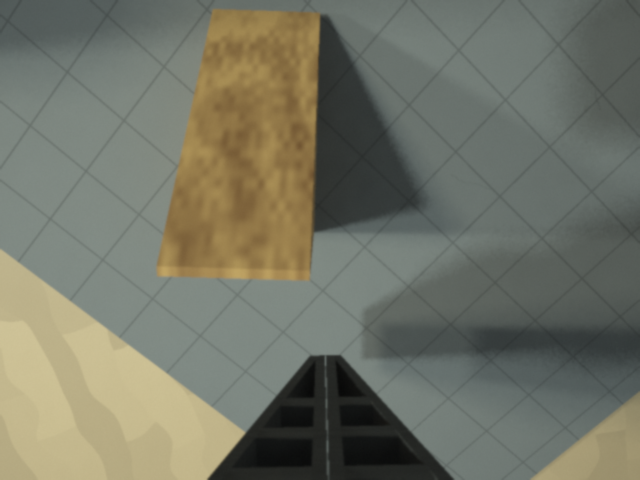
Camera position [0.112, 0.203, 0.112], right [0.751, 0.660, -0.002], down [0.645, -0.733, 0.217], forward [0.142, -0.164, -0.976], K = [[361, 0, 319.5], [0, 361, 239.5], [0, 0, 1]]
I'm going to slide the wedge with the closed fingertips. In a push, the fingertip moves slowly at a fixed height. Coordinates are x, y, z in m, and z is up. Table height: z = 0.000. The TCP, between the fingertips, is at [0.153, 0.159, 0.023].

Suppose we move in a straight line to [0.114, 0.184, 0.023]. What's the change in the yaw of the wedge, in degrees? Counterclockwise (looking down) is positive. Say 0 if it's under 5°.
0
